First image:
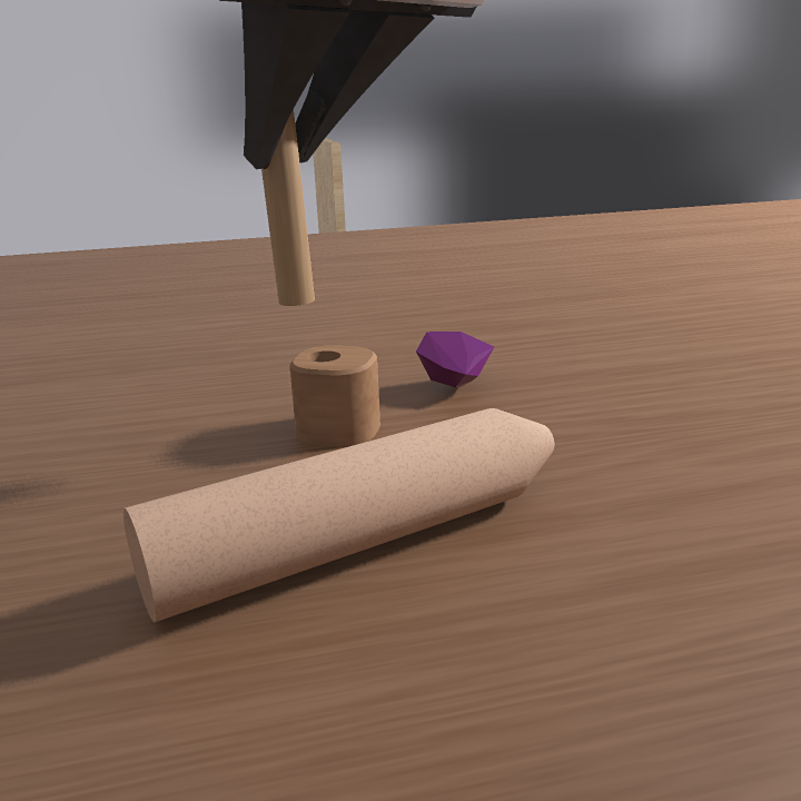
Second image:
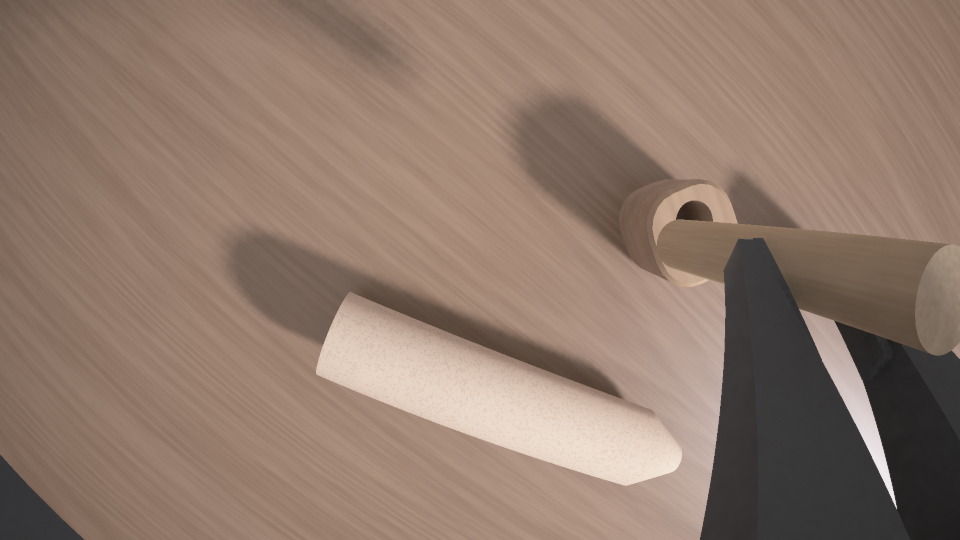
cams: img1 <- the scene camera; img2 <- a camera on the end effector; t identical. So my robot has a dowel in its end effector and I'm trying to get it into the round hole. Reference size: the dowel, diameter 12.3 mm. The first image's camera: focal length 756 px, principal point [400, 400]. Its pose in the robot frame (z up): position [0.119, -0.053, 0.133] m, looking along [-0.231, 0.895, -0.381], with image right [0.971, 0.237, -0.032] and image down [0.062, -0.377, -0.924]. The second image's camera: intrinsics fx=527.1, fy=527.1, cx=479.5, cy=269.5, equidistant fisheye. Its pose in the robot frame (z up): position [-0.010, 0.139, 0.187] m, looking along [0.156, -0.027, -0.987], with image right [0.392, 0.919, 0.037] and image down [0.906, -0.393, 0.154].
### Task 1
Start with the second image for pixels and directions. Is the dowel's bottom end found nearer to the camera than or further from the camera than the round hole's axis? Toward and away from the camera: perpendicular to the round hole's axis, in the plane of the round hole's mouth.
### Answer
Nearer
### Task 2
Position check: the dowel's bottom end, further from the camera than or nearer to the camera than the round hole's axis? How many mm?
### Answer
14.9 mm nearer
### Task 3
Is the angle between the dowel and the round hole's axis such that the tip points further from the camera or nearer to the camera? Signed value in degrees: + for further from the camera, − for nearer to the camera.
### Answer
0.9
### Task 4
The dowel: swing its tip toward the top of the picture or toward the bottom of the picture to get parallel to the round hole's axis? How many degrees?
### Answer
2.0 deg up
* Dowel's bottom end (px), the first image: [296, 301]
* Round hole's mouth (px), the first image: [324, 356]
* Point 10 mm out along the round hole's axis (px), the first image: [322, 330]
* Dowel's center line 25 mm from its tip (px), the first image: [287, 227]
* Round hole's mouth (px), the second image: [694, 221]
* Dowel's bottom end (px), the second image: [679, 244]
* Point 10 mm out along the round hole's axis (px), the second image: [709, 223]
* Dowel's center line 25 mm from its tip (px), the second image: [727, 253]
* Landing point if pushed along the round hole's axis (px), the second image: [645, 235]
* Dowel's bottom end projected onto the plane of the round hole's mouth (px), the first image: [302, 370]
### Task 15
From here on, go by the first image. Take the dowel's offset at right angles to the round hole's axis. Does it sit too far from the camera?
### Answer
No.
